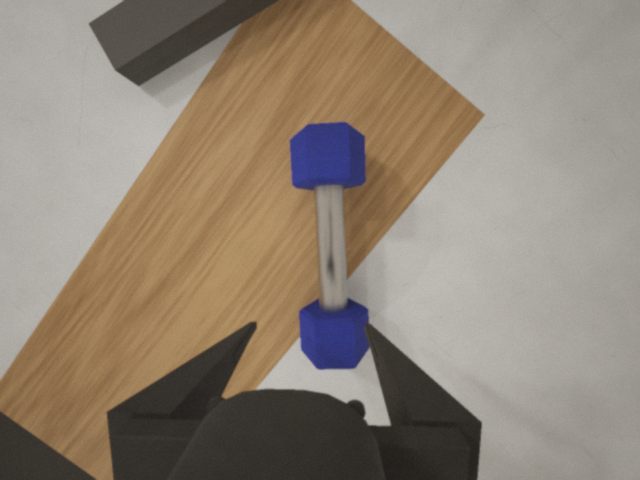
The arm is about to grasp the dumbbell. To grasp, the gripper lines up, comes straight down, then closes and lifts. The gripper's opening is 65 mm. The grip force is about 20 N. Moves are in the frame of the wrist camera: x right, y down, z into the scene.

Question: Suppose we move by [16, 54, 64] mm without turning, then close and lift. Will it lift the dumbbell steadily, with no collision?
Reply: No

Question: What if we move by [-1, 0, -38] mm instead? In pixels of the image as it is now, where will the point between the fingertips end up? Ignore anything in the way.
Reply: [304, 357]

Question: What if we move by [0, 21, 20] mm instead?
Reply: [311, 345]

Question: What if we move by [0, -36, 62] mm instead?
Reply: [313, 258]

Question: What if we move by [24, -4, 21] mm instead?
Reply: [345, 308]

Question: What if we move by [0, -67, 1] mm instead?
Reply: [310, 214]

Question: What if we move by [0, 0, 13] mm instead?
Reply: [311, 318]

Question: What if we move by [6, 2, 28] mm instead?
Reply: [320, 314]
